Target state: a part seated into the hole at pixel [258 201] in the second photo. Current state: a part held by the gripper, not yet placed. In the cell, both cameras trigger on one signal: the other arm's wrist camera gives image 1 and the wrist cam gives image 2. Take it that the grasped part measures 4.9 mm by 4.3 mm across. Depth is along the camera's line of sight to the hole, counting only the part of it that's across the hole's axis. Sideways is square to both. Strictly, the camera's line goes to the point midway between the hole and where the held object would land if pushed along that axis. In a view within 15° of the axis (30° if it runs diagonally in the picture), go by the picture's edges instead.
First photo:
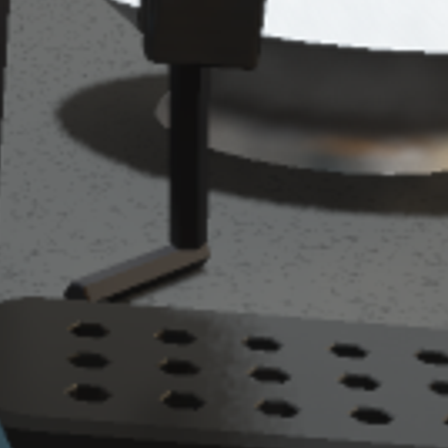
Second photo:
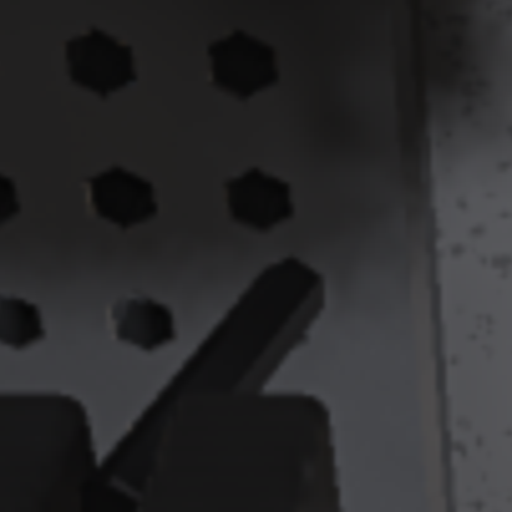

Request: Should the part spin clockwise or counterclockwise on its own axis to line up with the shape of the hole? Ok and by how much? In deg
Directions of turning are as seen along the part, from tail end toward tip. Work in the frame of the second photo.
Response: counterclockwise, 2.0°
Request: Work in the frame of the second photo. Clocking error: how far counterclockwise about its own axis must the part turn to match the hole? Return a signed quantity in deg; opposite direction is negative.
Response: +2.0
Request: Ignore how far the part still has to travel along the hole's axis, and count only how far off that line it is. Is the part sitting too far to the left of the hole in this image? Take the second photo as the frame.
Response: No
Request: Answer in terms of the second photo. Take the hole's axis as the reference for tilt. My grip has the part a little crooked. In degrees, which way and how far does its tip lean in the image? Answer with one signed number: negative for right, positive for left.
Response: -11.7°
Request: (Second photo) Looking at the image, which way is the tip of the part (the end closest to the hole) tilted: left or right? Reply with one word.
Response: right
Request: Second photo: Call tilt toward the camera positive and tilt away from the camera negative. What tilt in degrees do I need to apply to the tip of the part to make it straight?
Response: +2.4°
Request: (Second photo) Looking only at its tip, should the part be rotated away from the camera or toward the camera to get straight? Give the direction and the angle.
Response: Toward the camera, 2.4°
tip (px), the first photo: [188, 243]
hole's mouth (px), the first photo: [175, 336]
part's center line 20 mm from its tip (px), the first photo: [189, 92]
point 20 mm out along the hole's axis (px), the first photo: [193, 180]
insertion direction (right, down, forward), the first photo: [-0.07, 0.90, 0.42]
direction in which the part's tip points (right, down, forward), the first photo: [0.04, 0.82, 0.57]
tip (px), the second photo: [295, 286]
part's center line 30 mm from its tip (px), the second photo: [122, 502]
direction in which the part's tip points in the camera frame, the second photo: [0.17, -0.50, 0.85]
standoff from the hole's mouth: 10.8 mm
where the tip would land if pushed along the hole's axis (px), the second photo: [317, 209]
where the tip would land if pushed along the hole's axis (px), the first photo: [178, 325]
